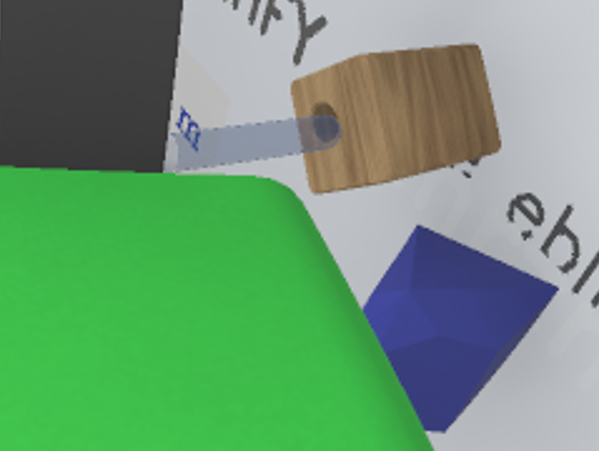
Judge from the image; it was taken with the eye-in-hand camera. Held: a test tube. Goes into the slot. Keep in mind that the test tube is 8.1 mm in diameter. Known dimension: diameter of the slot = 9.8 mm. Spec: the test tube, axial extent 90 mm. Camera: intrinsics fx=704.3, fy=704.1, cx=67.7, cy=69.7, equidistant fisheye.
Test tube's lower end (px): [337, 130]
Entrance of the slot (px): [323, 123]
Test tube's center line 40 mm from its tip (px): [191, 150]
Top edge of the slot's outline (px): [320, 104]
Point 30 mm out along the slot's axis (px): [223, 139]
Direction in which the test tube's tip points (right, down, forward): [0.95, -0.06, 0.31]
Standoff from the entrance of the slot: 1.6 mm
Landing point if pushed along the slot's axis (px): [342, 129]
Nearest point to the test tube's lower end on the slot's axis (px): [318, 124]
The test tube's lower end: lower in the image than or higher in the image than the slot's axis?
Lower
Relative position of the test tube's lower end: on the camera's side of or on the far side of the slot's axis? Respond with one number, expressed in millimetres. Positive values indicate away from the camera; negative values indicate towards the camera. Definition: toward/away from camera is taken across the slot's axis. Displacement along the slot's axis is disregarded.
-6.6
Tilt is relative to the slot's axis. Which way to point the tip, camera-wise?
Away from the camera.
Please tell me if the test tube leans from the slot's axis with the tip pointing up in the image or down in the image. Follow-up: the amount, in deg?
Down, 1°
